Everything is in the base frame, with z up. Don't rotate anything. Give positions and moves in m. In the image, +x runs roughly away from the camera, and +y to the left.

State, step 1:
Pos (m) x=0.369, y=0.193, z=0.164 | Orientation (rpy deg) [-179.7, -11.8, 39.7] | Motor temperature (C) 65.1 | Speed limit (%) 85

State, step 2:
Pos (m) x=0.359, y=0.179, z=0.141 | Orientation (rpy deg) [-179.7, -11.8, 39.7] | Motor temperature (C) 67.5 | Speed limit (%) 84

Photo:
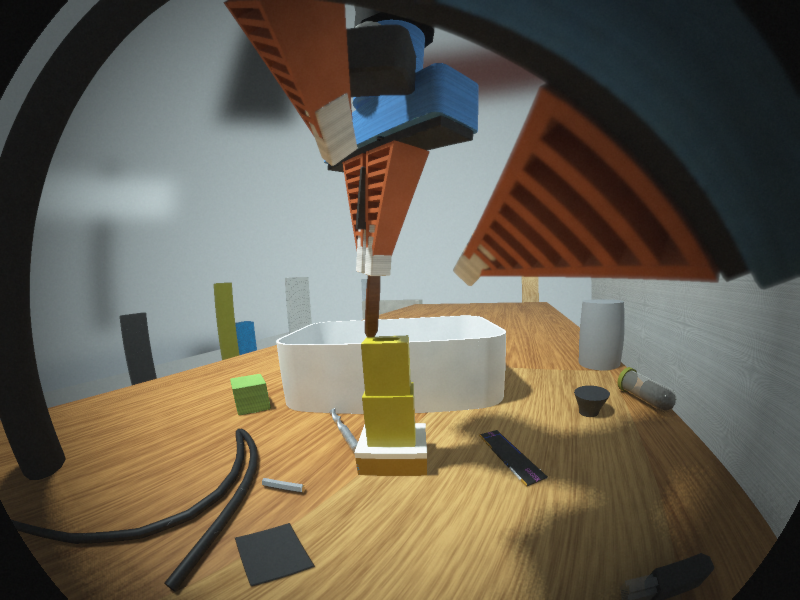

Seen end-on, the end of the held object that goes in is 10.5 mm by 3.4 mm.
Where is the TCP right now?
x=0.359, y=0.179, z=0.141
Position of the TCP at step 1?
x=0.369, y=0.193, z=0.164
